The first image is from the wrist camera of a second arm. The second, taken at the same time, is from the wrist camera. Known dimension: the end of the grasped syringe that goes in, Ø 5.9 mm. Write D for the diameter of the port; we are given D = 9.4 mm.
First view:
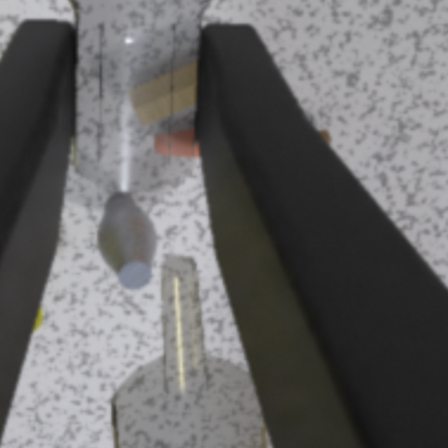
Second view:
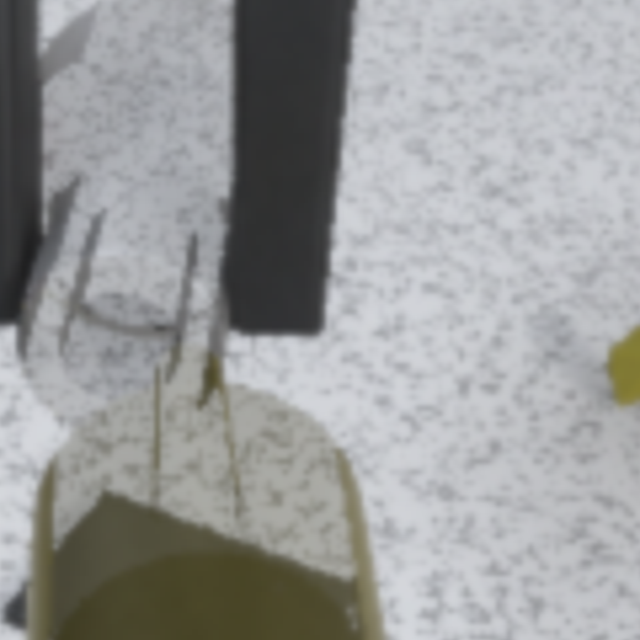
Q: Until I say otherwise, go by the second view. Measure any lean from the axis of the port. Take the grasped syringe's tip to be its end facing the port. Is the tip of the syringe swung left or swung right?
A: It's swung left.

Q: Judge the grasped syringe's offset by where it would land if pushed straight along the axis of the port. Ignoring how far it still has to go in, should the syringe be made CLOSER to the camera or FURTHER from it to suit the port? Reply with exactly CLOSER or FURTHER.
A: FURTHER

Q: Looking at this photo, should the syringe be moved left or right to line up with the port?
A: It should be moved left.
